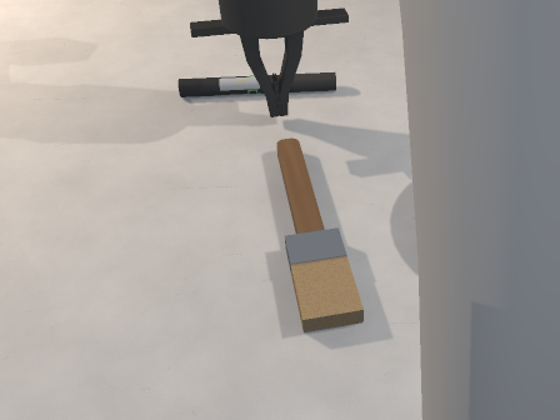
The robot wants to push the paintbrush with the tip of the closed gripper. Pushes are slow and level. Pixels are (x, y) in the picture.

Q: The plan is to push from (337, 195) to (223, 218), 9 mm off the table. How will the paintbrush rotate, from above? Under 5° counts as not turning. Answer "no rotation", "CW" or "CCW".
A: CCW

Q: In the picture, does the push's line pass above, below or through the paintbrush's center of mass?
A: Above it

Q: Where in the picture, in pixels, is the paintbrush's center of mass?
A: (310, 233)

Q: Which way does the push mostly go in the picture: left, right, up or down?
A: left
